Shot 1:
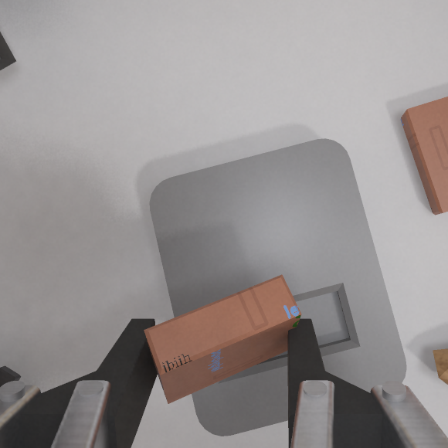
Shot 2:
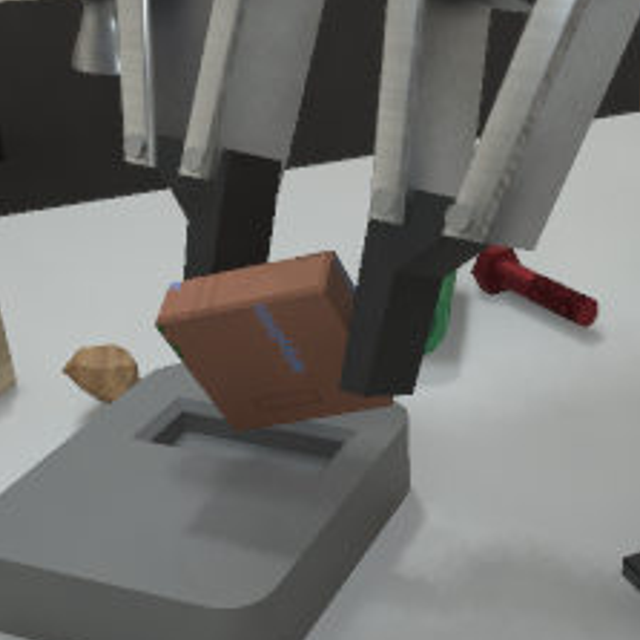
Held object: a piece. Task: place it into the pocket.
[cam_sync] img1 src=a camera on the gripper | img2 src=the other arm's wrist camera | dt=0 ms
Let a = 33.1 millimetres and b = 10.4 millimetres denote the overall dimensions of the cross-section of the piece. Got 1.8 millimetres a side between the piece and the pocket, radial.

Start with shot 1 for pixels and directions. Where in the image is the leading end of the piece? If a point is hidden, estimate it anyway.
(222, 358)

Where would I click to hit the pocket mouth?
(281, 332)

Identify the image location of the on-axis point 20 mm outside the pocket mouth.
(277, 343)

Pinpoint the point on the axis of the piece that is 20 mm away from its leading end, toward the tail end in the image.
(223, 335)

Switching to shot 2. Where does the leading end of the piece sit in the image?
(318, 401)

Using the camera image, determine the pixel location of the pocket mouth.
(245, 434)

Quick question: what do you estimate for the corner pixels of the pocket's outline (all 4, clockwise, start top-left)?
(144, 435), (181, 402), (344, 433), (314, 468)

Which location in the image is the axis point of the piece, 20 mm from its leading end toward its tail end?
(270, 328)

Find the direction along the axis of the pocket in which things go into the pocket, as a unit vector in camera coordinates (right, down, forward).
[-0.03, 0.83, 0.56]

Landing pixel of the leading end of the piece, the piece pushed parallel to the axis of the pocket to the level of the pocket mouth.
(322, 445)

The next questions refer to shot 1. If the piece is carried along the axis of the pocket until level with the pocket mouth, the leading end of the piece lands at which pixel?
(226, 352)

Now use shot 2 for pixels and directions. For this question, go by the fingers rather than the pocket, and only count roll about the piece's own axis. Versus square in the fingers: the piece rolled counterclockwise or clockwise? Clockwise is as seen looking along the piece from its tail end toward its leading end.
Counterclockwise

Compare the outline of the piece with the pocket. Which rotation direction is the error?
Counterclockwise

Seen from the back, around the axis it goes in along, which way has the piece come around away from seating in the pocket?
Counterclockwise

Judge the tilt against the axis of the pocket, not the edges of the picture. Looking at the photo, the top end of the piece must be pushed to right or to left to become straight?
right

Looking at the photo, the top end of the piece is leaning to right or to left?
left

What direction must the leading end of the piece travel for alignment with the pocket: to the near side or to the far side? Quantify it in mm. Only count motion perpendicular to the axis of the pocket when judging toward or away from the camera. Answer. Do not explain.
6.6 mm to the far side

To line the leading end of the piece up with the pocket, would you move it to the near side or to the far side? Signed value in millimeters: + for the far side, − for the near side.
+6.6

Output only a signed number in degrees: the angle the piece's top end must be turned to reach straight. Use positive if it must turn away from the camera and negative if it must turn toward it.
13

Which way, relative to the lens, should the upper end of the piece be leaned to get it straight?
Away from the lens

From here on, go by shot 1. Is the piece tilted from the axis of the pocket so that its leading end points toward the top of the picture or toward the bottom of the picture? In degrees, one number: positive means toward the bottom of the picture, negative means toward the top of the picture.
+25

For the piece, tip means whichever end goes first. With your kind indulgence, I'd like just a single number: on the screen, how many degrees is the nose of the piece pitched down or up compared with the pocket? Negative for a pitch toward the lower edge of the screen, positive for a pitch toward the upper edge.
-25°
